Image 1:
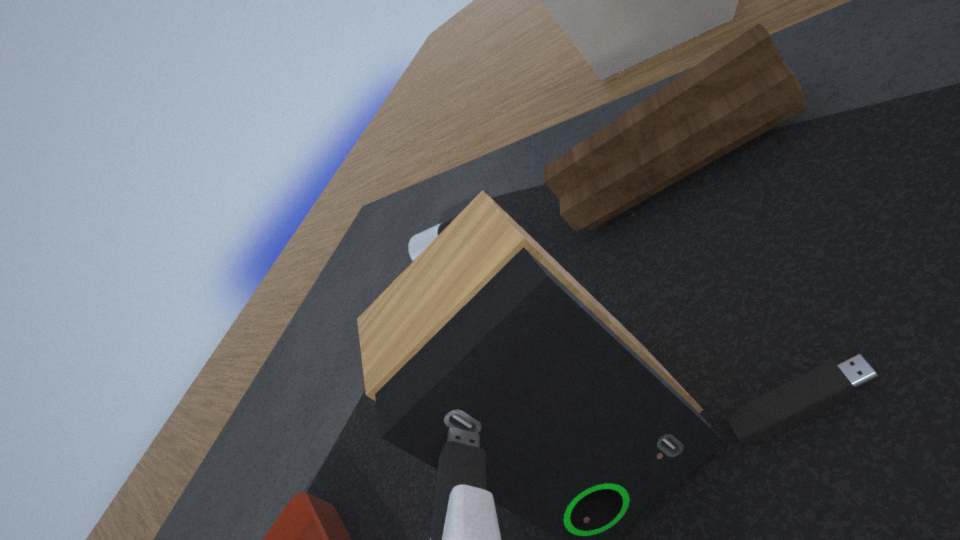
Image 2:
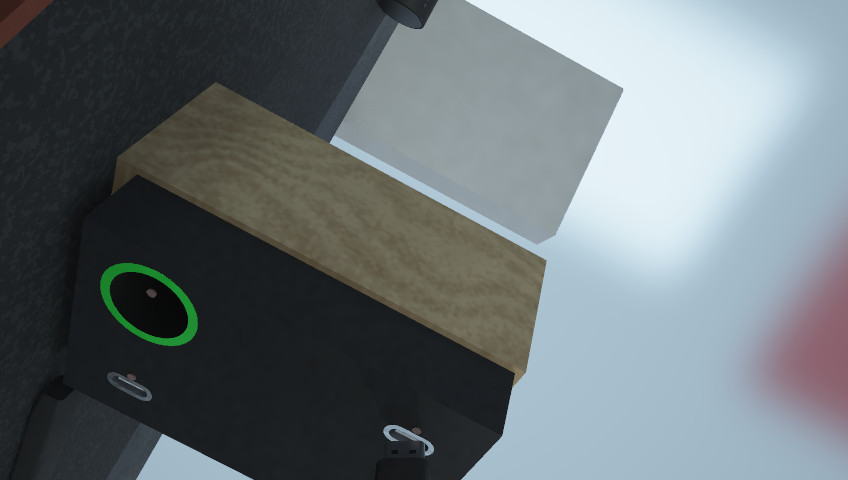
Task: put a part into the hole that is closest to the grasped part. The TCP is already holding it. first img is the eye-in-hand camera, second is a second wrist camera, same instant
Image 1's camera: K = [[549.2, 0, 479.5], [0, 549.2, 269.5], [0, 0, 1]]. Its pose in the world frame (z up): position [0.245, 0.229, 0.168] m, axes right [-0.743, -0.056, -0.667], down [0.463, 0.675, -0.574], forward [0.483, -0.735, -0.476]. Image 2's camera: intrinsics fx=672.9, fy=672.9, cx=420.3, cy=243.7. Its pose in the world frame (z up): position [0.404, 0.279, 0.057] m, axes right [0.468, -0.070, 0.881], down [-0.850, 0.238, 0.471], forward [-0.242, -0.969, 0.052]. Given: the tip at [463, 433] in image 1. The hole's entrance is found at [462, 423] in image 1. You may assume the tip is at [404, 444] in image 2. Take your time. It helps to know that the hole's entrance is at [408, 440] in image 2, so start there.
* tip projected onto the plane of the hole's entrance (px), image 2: [407, 436]

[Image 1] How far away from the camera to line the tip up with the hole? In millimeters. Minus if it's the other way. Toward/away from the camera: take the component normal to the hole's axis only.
-1.1

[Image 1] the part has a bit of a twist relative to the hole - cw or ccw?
ccw
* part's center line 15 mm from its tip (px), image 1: [461, 481]
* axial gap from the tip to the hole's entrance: 2.1 mm
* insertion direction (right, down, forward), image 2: [0.26, -0.57, 0.78]
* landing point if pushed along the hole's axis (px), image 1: [462, 427]
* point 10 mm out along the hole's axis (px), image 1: [472, 451]

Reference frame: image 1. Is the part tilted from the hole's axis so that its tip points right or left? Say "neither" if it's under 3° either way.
right

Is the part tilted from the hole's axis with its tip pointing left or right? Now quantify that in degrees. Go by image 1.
right, 16°

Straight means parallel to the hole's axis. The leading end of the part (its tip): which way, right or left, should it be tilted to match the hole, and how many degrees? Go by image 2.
Right, 12°

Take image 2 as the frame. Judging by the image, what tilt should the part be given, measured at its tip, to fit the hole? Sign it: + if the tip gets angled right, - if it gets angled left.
12°

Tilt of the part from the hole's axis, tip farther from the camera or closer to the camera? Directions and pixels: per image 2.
farther

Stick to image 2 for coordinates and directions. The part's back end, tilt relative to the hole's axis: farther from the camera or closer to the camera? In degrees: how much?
closer, 11°
